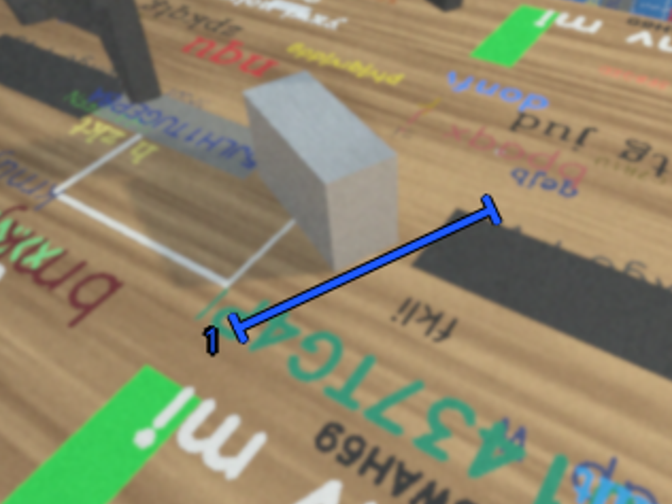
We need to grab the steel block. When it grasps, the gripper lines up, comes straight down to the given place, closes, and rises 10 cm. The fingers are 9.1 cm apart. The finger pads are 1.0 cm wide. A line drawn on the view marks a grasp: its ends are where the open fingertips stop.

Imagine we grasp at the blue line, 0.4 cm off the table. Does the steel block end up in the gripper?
No.
